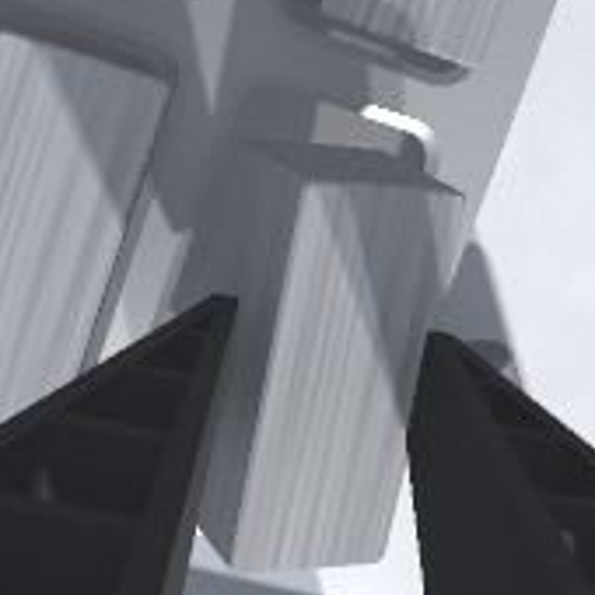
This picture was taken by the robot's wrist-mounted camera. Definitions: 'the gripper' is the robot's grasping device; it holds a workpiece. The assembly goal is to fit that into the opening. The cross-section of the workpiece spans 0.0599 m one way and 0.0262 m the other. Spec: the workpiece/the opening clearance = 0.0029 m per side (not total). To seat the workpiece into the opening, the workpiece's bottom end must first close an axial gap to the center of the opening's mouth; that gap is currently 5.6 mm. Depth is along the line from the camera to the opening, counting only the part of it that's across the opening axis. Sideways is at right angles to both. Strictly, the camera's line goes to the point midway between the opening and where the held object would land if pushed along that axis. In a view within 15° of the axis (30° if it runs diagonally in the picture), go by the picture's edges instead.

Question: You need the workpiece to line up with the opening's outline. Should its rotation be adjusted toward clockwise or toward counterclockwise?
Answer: It should be adjusted toward clockwise.
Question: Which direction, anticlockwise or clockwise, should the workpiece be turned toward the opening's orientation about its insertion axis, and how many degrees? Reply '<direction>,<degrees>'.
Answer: clockwise,10
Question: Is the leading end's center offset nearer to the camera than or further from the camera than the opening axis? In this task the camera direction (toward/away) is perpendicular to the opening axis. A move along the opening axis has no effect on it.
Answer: Further
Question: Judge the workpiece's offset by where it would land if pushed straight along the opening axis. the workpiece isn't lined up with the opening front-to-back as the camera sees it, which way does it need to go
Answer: forward, toward the camera
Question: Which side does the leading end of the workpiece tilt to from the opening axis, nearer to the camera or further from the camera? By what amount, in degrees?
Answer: 11° nearer
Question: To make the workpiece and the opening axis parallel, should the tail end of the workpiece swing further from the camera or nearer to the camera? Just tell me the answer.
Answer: Nearer
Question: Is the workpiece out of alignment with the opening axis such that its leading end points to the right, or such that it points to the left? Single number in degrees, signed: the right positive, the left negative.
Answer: -10
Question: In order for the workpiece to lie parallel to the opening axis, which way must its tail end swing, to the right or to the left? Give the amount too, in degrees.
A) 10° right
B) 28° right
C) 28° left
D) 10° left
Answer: D
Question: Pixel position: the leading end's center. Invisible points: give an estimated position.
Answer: (277, 327)
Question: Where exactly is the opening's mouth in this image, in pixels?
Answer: (275, 303)
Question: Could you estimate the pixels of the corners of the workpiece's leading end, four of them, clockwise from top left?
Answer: (237, 138), (384, 152), (313, 490), (174, 496)
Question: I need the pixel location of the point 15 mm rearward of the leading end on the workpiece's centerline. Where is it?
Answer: (320, 365)
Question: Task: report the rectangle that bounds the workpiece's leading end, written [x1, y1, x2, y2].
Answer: [174, 138, 384, 496]
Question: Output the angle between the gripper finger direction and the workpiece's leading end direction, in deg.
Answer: 27
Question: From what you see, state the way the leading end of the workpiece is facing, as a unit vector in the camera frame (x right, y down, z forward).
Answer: [-0.46, -0.27, 0.85]
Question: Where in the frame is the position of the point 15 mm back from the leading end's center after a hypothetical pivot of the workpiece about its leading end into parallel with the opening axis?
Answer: (297, 360)
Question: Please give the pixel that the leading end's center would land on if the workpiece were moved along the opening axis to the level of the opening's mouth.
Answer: (271, 316)
